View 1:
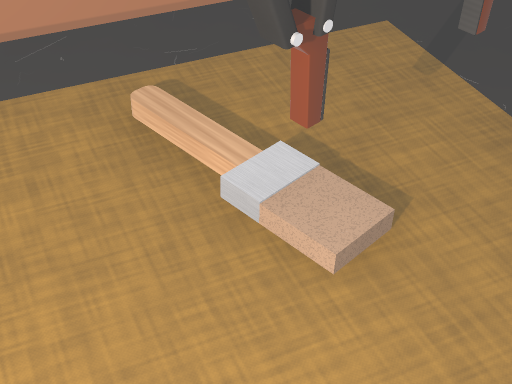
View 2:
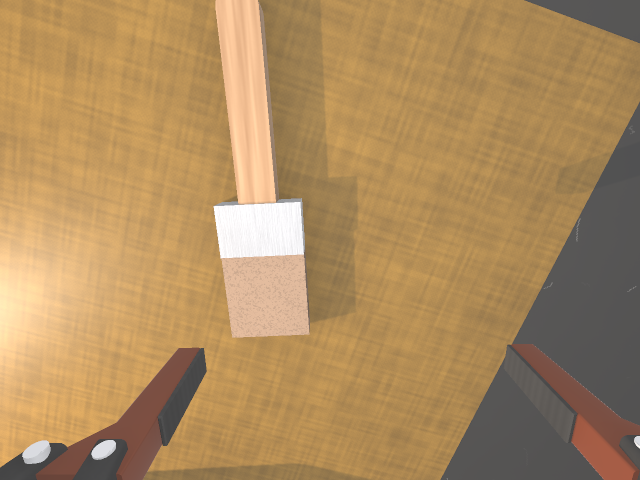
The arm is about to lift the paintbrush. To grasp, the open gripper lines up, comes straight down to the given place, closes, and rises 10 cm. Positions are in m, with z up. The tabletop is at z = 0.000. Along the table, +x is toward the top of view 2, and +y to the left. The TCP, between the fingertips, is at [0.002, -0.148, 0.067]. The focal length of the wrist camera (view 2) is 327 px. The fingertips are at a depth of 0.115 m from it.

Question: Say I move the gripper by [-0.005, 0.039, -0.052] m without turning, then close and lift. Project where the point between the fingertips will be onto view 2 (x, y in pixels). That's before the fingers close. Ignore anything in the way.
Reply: [267, 304]

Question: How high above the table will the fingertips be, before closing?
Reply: 0.014 m

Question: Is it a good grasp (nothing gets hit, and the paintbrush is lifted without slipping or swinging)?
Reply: No

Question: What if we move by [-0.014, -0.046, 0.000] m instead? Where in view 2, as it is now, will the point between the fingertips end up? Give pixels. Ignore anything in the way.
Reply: [479, 392]

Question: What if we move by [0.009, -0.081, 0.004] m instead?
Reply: [599, 341]

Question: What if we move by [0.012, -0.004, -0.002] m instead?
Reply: [367, 323]

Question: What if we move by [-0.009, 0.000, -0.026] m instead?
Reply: [348, 338]

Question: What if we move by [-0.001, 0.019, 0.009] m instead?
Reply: [299, 377]

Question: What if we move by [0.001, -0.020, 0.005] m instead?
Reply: [414, 366]

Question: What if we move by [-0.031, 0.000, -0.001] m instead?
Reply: [351, 429]

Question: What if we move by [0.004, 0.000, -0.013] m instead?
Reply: [351, 327]
